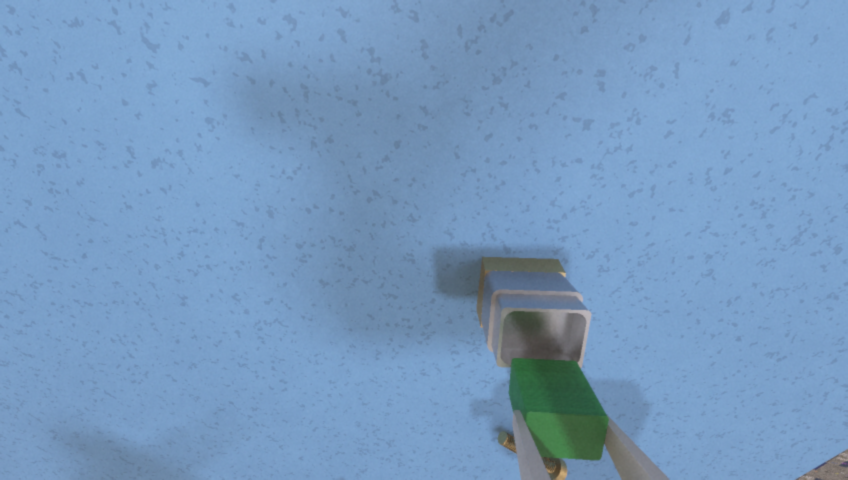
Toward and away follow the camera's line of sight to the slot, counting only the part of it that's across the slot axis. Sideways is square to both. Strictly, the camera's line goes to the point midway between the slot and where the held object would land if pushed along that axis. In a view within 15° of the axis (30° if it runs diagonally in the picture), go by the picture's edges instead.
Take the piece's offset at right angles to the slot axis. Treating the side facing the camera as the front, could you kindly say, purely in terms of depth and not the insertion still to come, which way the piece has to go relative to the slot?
Toward the front
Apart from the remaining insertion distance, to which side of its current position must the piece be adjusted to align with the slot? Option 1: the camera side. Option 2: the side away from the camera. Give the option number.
1
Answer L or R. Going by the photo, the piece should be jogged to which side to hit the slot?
R
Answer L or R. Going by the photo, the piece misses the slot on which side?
L
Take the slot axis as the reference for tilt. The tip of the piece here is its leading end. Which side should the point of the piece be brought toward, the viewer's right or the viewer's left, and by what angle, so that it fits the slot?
The viewer's left, 2°
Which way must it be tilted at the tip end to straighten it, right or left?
left
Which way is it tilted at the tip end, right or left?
right
